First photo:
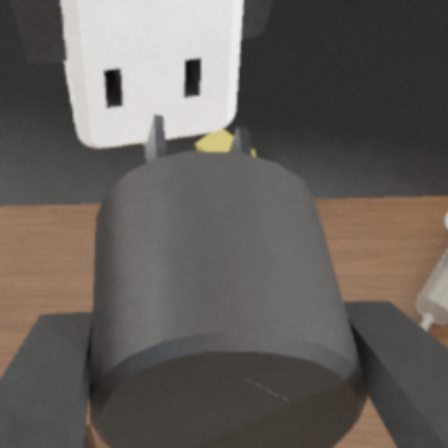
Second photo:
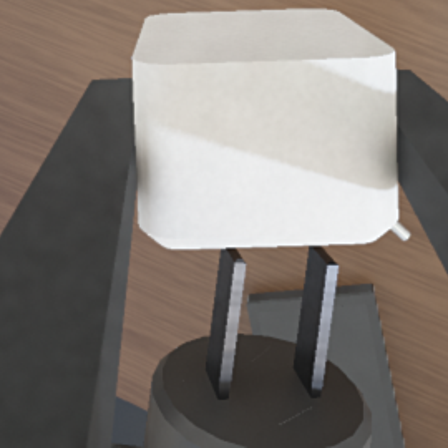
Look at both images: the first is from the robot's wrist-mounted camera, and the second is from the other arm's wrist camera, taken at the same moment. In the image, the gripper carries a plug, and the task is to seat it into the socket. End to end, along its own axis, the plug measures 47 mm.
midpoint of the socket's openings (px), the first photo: [153, 83]
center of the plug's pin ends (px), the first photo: [195, 135]
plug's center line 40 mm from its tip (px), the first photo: [222, 363]
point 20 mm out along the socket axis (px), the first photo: [180, 168]
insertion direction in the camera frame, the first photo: [-0.19, -0.66, 0.73]
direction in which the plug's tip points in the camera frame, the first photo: [-0.03, -0.65, 0.76]
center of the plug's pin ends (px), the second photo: [279, 250]
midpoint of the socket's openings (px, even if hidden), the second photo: [245, 176]
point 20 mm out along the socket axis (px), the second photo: [250, 327]
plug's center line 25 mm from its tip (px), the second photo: [255, 433]
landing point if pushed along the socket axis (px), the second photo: [277, 169]
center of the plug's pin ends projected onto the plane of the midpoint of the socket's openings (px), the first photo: [180, 91]
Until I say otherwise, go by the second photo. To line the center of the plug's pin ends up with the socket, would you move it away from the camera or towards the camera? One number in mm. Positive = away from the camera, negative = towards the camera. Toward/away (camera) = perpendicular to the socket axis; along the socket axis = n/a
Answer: -2.7
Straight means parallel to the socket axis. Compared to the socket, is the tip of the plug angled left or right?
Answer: Right.
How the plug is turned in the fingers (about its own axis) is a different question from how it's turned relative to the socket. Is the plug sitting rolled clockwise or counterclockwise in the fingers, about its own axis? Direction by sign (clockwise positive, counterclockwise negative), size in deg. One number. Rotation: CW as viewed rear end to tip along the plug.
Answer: 12.7
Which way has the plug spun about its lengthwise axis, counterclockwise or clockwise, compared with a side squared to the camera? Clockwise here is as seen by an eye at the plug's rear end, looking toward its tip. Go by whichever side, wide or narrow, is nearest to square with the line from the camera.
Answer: clockwise
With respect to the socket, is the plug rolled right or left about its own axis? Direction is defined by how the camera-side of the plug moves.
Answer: right
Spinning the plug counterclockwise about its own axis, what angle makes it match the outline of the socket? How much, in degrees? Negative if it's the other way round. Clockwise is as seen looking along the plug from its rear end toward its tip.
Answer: 12.7
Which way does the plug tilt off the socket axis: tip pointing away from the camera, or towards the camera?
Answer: away
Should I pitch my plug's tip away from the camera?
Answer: No.
